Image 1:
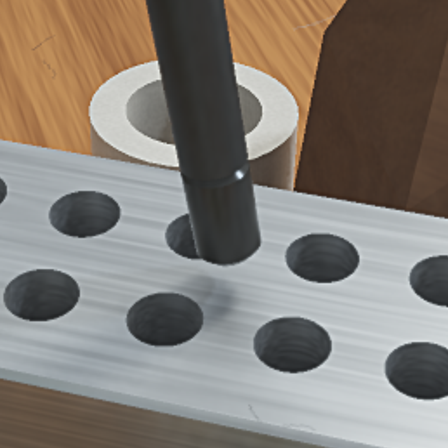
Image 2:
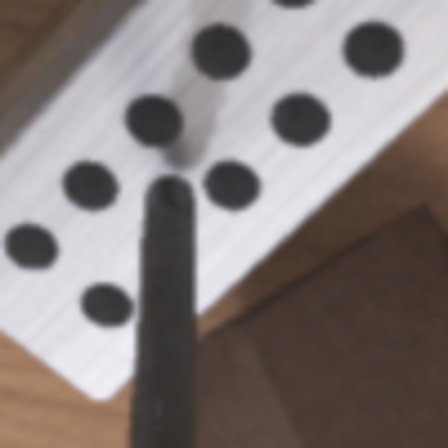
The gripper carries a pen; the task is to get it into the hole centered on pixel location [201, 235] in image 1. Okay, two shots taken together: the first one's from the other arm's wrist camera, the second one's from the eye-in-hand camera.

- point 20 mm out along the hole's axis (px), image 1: (198, 90)
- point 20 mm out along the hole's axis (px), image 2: (213, 258)
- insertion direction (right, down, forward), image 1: [0.00, 0.61, 0.79]
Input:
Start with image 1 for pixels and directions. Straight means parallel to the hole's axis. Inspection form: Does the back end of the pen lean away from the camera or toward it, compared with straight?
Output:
The back end leans 5° away from the camera.
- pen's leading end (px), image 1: (229, 251)
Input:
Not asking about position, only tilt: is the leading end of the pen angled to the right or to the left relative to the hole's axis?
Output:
right
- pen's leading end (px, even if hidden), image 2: (169, 195)
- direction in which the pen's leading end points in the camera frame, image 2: [-0.02, -0.46, 0.89]
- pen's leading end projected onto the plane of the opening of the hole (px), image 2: (174, 180)
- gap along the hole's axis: 4 mm
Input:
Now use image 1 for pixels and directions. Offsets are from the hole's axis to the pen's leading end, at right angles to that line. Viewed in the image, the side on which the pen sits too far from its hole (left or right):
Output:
Right
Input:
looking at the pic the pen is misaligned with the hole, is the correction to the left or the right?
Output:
to the left
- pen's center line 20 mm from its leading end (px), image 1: (201, 91)
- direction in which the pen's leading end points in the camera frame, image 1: [0.15, 0.68, 0.72]
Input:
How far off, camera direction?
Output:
8 mm too close to the camera.
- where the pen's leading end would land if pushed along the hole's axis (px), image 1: (229, 279)
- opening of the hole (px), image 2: (232, 185)
